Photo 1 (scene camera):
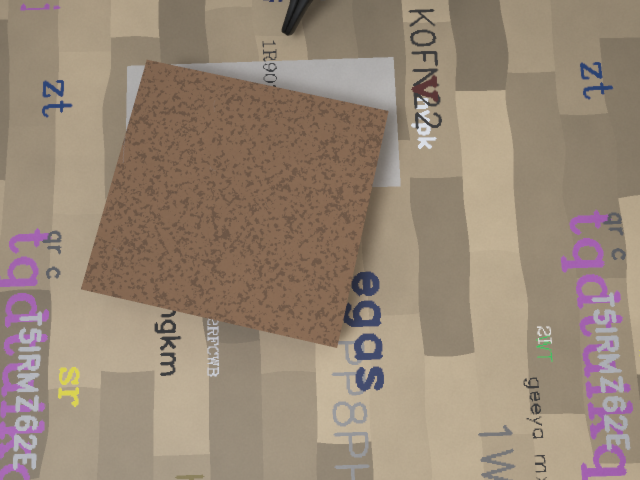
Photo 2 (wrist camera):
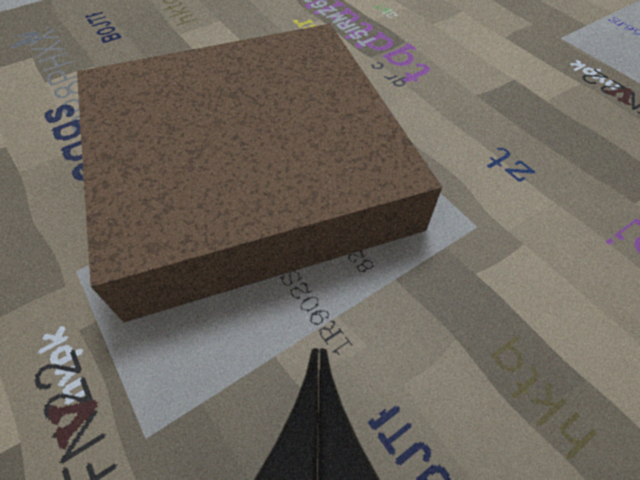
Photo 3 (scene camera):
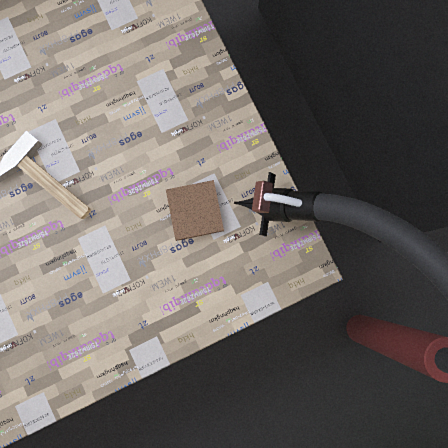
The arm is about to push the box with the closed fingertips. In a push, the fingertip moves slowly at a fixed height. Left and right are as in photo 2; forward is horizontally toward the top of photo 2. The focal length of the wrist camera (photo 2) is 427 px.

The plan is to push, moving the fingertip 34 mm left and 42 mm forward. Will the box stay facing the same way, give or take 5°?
No

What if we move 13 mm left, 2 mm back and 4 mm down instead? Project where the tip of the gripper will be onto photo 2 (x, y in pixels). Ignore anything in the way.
[274, 368]
